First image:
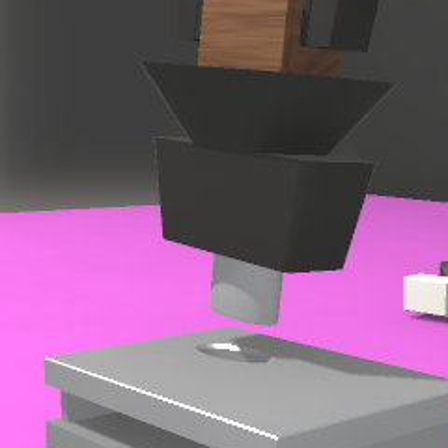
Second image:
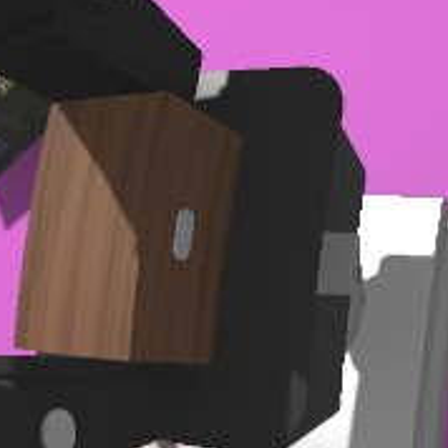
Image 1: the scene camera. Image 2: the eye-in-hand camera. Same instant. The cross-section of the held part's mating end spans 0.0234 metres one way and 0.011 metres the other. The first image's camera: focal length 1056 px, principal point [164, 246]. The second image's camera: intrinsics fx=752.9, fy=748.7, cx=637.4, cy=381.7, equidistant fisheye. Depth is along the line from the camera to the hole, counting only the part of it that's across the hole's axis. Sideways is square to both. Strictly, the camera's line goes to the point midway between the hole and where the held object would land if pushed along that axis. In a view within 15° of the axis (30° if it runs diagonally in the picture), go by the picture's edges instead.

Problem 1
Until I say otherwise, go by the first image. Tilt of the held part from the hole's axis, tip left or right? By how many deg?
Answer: 5 deg left
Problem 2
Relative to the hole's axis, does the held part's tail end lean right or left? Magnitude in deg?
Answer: 5 deg right
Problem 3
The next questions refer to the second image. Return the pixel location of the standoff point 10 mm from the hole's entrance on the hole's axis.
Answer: [317, 297]
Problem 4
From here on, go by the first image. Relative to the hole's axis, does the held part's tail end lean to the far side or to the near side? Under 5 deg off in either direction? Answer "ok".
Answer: ok
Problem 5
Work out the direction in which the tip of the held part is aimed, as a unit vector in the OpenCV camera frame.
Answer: [-0.08, 0.98, 0.16]
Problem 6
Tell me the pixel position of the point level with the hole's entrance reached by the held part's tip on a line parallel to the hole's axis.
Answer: [242, 350]
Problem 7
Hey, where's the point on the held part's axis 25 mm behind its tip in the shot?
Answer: [252, 219]
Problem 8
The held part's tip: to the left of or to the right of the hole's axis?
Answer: right
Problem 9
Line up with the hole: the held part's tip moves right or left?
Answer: left
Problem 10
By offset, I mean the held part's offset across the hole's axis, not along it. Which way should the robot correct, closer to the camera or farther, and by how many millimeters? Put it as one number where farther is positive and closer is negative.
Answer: -3.2 mm
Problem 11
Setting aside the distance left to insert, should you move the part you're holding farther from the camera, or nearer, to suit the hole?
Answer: Nearer
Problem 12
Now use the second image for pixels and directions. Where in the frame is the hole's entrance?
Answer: [337, 305]
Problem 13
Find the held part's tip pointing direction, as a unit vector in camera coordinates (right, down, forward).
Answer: [0.00, 0.00, 1.00]
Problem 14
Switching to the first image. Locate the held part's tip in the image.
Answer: [242, 315]
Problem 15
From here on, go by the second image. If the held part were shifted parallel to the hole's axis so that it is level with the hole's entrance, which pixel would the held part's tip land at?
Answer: [352, 302]
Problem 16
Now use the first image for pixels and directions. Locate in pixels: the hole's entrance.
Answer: [233, 352]
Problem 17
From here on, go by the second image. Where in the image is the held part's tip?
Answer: [335, 295]
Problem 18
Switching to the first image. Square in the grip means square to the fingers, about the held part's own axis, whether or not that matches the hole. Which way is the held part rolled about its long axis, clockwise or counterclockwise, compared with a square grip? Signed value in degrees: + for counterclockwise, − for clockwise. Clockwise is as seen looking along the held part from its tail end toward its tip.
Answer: -5
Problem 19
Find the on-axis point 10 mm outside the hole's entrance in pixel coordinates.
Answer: [234, 314]
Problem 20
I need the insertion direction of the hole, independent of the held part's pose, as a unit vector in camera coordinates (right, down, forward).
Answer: [0.00, 0.99, 0.13]
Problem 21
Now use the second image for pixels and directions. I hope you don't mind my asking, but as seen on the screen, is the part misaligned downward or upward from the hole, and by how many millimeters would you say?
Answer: Upward, 2.0 mm
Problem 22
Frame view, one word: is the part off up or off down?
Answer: up
